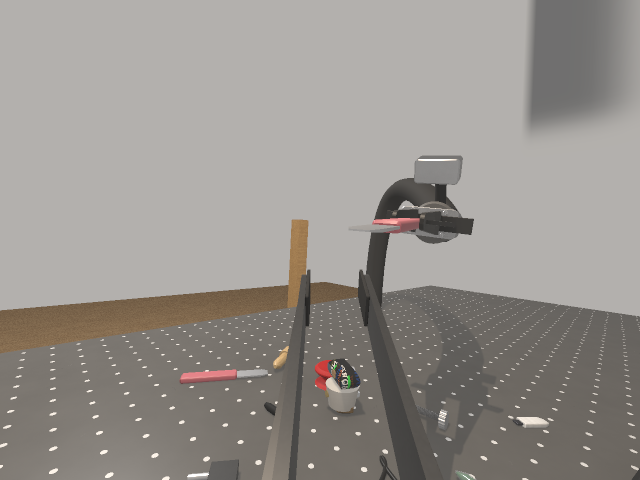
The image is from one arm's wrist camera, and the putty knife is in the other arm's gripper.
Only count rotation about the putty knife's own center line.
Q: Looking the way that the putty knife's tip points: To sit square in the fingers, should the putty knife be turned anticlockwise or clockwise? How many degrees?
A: Anticlockwise, 3°
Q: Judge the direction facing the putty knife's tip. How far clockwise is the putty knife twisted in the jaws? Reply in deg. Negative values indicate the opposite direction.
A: -3
